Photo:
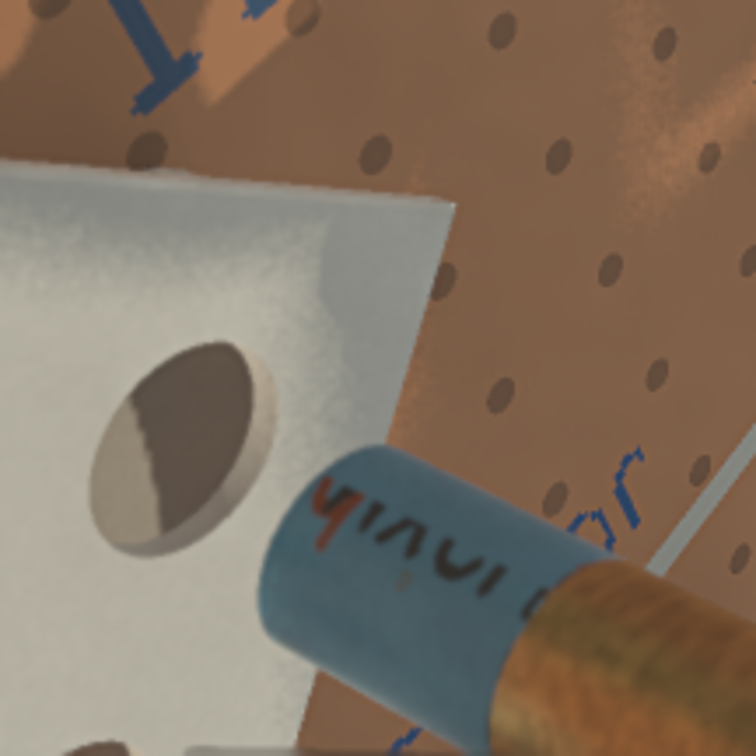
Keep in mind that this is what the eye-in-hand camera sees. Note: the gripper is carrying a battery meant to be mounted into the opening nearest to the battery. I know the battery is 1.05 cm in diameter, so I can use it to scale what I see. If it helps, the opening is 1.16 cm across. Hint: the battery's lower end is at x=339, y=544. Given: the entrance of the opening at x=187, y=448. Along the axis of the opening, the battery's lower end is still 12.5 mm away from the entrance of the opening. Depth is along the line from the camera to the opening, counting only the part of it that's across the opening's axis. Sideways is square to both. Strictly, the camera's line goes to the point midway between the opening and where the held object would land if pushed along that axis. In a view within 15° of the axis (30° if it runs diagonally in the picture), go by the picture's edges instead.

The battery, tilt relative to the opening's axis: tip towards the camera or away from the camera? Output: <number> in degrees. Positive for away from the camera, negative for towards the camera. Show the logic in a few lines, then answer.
If it were straight, the battery would be seen about 49° from end-on
It's seen about 51° from end-on
Its rear end leans 51 - 49 = 2° away from the camera, so its tip points towards the camera
Final answer: -2
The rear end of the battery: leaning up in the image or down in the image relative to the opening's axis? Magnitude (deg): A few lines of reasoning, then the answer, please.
Tip at x=339, y=544
20 mm back along its center line: x=639, y=704
If it were straight, that would be at x=638, y=691
The difference has a component of 11.4 px down in the image
At about 24.02 px/mm, that's 11.4 / 24.02 = 0.5 mm
Its rear end leans asin(0.5 / 20) = 1° that way, so its tip points up in the image
Final answer: down, 1°
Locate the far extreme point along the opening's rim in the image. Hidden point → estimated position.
x=255, y=482
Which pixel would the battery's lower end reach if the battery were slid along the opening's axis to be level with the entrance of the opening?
x=177, y=464
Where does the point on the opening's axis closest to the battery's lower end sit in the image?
x=349, y=527
